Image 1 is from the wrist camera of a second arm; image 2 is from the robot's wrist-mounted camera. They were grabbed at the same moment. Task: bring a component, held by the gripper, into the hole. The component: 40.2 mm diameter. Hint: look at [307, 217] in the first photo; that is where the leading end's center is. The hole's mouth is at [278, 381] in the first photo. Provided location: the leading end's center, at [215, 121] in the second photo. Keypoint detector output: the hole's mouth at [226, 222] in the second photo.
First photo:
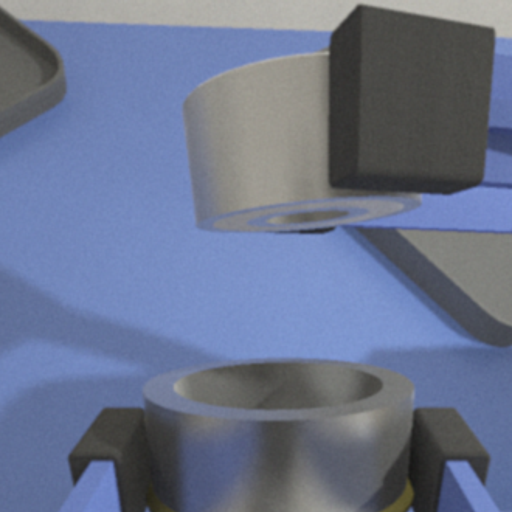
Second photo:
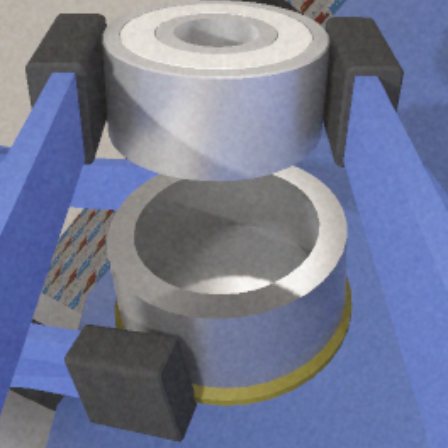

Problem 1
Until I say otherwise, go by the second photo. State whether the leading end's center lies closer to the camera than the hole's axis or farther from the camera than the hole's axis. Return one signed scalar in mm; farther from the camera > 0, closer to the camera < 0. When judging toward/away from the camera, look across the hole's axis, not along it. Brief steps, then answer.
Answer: The second photo: leading end at [215, 121], hole at [226, 222]
The first photo: leading end at [307, 217], hole at [278, 381]
Let g be the gap along the axis, d the offset away from the second photo's camera, and s the offset to the right in the second photo
s ≈ -0.4 mm
In the second photo it looks 18.8 mm out along the axis: 0.76 g + 0.65 d = 18.8
In the first photo it looks 5.5 mm across the axis (right is positive): -0.93 d - 0.38 s = 5.5
Solving: g = 29.7 mm, d = -5.8 mm
Answer: -5.8
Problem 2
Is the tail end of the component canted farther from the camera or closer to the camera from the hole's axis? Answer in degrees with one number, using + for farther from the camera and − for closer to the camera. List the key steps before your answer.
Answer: Leading end at [215, 121]
10 mm back along its center line: [215, 73]
If it were straight, that would be at [211, 75]
The difference has a component of 1.1 px farther from the camera
At about 2.41 px/mm, that's 1.1 / 2.41 = 0.5 mm
Its tail end leans asin(0.5 / 10) = 3° that way, so its leading end points closer to the camera
Answer: 3
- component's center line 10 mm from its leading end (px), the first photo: [303, 155]
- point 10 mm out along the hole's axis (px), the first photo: [277, 330]
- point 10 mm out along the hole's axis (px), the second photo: [223, 186]
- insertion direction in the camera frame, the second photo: [0.07, 0.89, 0.45]
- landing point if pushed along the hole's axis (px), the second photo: [226, 241]
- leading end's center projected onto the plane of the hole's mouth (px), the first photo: [306, 379]
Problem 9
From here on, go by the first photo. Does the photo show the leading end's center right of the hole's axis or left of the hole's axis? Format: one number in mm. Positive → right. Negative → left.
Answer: 5.5
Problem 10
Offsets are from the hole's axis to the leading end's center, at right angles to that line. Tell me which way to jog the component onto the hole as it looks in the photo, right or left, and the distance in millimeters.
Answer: Left, 5.5 millimeters
